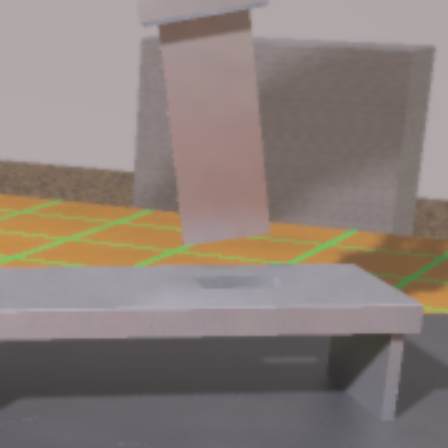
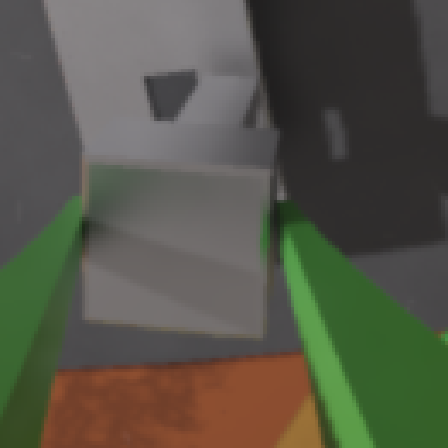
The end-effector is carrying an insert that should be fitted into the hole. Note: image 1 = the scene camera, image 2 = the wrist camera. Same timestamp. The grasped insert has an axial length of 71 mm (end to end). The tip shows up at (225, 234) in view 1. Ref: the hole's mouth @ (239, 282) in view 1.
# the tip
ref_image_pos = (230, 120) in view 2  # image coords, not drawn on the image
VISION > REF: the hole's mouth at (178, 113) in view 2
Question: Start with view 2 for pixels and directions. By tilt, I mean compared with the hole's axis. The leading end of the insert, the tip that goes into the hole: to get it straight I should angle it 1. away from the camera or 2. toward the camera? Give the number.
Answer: 2

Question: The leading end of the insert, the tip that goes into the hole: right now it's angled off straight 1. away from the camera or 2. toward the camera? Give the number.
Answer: 1

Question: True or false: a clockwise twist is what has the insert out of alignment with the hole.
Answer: True

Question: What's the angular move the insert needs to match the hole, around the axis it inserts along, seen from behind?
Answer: 12 degrees counterclockwise

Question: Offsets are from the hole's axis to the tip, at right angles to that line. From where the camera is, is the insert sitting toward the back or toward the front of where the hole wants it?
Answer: front

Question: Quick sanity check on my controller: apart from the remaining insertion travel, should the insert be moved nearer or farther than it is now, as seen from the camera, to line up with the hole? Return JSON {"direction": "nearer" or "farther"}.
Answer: {"direction": "farther"}

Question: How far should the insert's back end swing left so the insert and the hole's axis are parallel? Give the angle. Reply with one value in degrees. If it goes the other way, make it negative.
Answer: -4

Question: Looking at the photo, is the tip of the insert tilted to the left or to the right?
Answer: To the right.

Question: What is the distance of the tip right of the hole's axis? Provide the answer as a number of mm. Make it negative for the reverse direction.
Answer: 11.4

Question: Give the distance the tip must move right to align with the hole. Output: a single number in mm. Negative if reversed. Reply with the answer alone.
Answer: -11.4
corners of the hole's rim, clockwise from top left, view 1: (190, 277), (274, 276), (290, 287), (203, 288)
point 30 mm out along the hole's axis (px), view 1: (251, 145)
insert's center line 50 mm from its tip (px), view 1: (201, 6)
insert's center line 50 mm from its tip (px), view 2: (194, 202)
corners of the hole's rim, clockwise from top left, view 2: (142, 76), (195, 69), (213, 148), (162, 154)
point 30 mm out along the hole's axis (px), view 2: (157, 179)
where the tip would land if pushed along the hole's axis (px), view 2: (233, 103)
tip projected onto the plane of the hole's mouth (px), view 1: (222, 270)

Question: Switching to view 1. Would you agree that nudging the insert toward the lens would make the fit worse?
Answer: No
